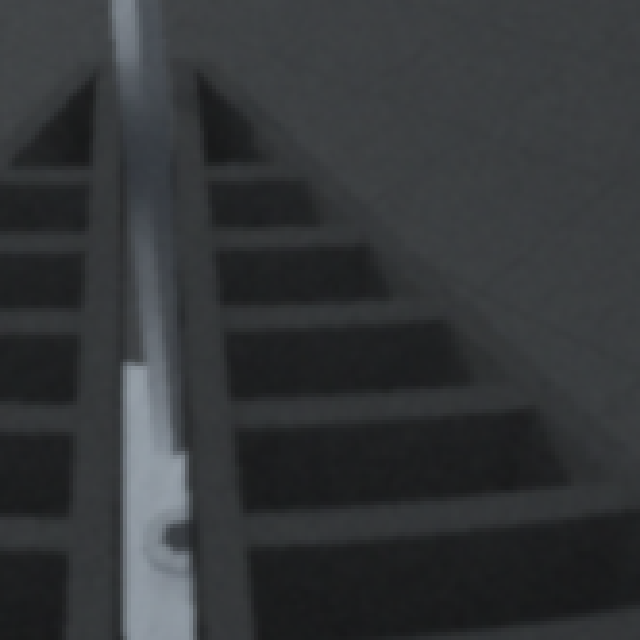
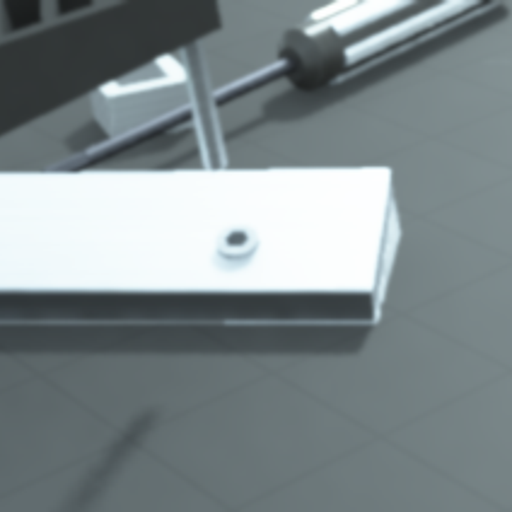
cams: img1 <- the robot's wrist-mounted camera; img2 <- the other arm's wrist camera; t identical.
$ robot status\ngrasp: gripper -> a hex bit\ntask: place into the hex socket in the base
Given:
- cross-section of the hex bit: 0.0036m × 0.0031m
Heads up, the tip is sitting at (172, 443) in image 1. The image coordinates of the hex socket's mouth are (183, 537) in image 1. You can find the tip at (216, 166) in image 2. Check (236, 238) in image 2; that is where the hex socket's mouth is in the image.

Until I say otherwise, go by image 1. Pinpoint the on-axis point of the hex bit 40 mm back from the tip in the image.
(136, 11)
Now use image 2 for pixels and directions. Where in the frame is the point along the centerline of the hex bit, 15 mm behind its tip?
(198, 80)
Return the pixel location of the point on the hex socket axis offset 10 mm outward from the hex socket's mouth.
(225, 189)
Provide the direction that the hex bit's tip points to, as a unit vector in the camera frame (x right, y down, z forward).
[0.09, 0.62, 0.78]
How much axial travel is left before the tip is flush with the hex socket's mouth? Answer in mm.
13.8 mm
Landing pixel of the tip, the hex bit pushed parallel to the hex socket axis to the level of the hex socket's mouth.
(231, 236)
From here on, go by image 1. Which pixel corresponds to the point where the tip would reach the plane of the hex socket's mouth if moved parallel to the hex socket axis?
(173, 543)
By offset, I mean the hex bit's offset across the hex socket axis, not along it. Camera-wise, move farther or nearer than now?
Farther
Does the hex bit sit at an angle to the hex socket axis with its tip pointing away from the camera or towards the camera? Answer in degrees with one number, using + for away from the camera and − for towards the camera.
-0.5
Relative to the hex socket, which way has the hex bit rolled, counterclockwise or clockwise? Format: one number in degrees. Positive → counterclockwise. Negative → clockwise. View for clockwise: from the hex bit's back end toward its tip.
+15.3
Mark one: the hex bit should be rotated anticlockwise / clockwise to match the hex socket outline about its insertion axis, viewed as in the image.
clockwise
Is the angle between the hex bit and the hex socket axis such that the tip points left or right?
Right
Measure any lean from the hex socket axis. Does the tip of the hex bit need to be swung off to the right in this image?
No.
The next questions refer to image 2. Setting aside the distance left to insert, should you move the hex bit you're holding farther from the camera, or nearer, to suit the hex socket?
Nearer
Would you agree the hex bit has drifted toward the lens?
No
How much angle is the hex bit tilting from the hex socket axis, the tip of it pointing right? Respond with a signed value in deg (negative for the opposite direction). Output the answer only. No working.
-0.7
